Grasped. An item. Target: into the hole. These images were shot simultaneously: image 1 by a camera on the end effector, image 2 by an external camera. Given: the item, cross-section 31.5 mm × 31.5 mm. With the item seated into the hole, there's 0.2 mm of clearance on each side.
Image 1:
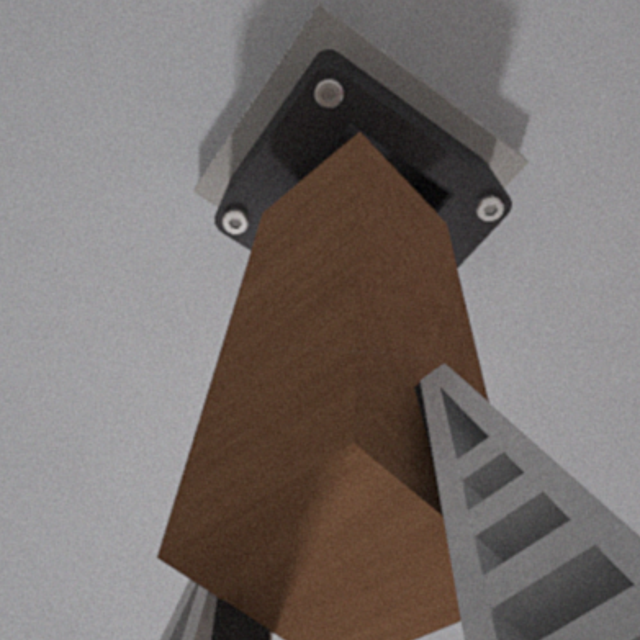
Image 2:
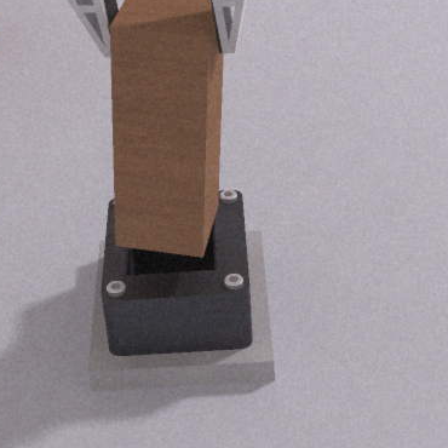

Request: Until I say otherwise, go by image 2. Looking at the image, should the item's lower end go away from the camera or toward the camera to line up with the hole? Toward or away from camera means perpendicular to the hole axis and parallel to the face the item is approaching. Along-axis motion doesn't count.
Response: Away
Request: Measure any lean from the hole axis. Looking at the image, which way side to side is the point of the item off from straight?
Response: Left
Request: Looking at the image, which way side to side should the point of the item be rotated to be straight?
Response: Right
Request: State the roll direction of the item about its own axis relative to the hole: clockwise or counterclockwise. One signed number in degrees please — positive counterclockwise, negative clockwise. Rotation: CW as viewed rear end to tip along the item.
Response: -12
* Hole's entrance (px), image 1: (362, 207)
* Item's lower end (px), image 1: (353, 218)
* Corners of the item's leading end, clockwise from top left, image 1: (262, 213), (359, 131), (446, 224), (348, 293)
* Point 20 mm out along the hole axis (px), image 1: (366, 242)
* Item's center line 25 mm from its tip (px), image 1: (352, 277)
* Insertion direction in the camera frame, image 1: [0.03, -0.41, 0.91]
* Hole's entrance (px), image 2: (170, 243)
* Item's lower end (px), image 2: (168, 225)
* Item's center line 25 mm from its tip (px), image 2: (168, 168)
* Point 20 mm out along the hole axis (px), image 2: (166, 200)
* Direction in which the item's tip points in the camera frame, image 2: [-0.02, 0.84, 0.54]
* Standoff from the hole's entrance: 0.0112 m
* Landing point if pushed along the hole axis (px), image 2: (170, 249)
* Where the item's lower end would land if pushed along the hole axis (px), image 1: (352, 200)
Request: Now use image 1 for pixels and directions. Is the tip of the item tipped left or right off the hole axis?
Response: Right
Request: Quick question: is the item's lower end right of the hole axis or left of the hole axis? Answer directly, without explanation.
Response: Left
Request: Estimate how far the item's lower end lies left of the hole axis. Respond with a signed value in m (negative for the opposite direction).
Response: 0.0024
